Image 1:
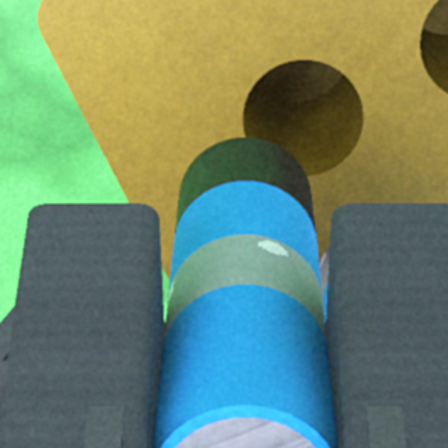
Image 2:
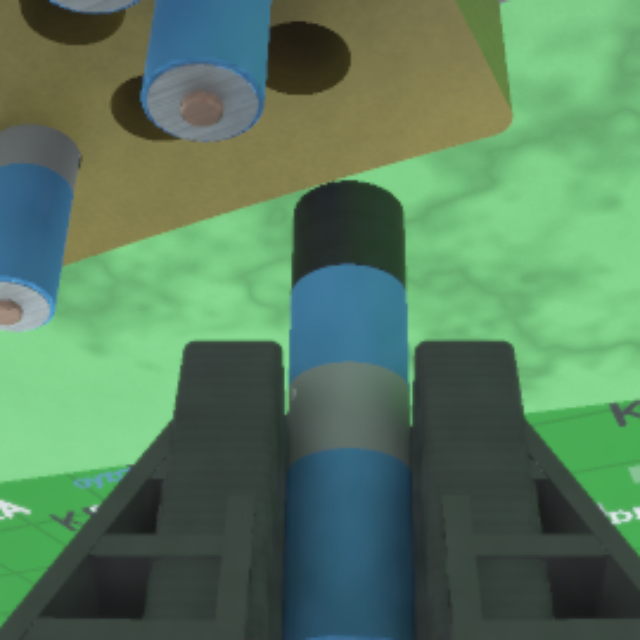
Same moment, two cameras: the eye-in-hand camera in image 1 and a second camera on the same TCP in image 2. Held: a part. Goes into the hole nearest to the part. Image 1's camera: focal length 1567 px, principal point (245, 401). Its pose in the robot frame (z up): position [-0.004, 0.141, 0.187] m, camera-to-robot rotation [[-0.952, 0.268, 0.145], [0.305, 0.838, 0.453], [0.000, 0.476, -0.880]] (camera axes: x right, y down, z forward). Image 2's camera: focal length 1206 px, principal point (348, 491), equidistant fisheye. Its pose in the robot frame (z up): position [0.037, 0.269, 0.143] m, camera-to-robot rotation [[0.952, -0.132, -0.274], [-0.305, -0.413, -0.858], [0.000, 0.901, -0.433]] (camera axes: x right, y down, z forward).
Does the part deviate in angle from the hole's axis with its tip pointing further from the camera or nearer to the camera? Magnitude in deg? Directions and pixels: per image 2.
0 degrees
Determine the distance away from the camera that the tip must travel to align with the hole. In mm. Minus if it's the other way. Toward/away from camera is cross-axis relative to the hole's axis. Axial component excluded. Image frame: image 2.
-0.2
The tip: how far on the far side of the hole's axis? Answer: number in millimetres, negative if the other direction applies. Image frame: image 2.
0.2
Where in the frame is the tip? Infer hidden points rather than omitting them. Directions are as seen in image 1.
(245, 199)
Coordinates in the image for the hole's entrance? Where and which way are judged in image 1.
(303, 119)
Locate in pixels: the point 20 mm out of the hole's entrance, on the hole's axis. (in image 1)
(311, 199)
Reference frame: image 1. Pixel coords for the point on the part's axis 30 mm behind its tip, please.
(245, 374)
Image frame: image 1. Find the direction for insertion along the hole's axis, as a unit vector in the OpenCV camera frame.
[0.00, -0.48, 0.88]
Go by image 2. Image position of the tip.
(348, 212)
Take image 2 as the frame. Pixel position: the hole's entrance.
(299, 59)
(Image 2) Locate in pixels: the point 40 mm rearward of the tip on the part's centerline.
(348, 613)
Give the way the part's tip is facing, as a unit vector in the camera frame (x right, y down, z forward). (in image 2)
[0.00, -0.90, 0.43]
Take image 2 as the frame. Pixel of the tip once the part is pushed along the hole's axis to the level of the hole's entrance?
(348, 61)
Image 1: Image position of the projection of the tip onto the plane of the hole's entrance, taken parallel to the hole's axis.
(245, 115)
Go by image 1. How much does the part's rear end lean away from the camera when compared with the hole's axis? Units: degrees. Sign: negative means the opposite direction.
0
